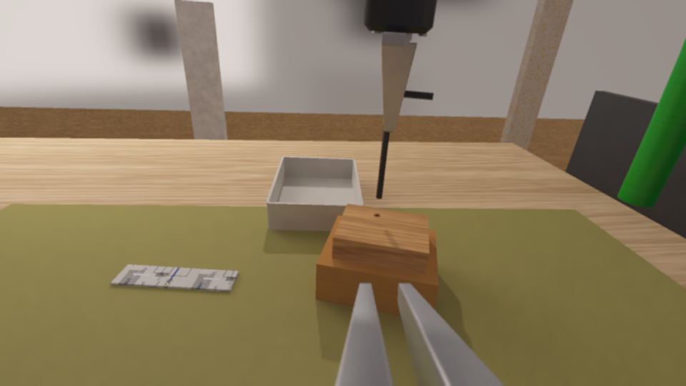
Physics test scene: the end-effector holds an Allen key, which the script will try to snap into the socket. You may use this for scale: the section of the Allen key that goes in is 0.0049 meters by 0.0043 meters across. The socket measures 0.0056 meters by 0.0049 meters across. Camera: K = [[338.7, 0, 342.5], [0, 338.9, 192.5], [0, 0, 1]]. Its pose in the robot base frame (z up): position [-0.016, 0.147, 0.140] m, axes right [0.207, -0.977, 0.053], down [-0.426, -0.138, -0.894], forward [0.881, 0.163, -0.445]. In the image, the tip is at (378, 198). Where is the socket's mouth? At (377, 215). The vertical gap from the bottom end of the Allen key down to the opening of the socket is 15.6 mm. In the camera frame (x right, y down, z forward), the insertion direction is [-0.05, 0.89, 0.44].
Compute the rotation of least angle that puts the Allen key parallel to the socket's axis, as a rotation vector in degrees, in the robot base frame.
[0, 0, 0]
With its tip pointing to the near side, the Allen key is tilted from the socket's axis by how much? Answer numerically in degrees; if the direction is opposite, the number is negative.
0
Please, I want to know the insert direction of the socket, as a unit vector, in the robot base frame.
[0.00, 0.00, -1.00]
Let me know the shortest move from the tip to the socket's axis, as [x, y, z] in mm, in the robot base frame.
[0.1, -0.2, 0.0]
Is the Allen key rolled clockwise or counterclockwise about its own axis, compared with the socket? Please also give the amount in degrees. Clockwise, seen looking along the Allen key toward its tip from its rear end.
Can't tell exactly from this view: somewhere between 31° clockwise and 43° counterclockwise. A closer look or another angle would help.
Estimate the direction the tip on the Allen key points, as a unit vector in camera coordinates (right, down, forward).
[-0.05, 0.89, 0.44]
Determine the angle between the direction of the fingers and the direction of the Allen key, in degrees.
0°
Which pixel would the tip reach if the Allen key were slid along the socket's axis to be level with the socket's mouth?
(377, 215)
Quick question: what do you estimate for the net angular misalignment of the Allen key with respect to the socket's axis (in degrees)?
0°
